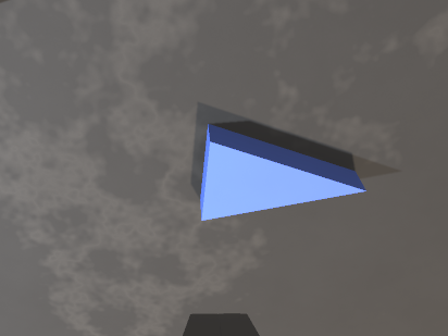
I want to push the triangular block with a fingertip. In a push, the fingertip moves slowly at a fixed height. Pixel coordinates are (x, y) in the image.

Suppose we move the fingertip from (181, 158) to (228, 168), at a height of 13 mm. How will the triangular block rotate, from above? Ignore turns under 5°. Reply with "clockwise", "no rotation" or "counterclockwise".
no rotation
